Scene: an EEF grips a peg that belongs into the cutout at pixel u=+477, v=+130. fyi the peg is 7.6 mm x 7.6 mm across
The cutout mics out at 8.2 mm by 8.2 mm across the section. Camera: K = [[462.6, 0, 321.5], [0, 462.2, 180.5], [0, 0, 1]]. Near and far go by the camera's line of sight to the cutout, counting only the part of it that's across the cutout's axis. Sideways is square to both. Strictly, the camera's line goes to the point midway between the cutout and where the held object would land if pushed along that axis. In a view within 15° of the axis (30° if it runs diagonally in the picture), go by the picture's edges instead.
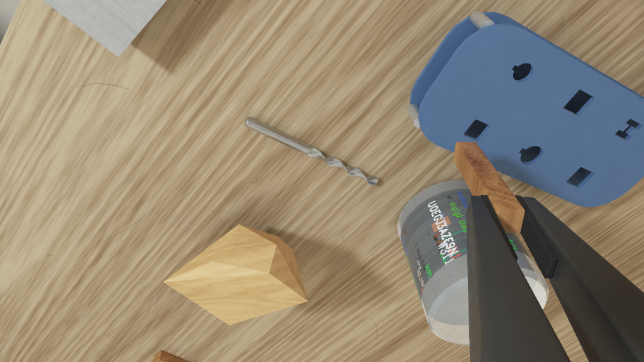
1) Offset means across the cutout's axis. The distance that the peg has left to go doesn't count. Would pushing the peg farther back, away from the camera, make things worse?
No
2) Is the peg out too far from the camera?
No
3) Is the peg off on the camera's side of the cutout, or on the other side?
the camera's side
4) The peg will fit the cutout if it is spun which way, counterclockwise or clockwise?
clockwise
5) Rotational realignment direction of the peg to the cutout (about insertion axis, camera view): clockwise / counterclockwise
clockwise
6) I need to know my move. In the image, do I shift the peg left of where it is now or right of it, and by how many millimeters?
Right of it, 8 mm
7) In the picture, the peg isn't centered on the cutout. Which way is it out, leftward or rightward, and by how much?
Leftward, 8 mm
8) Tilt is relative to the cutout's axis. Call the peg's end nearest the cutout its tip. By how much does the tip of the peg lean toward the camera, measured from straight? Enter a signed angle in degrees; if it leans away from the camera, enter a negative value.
-15°
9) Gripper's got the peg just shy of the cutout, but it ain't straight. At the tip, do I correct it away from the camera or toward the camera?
Toward
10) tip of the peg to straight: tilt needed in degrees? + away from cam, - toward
-15°
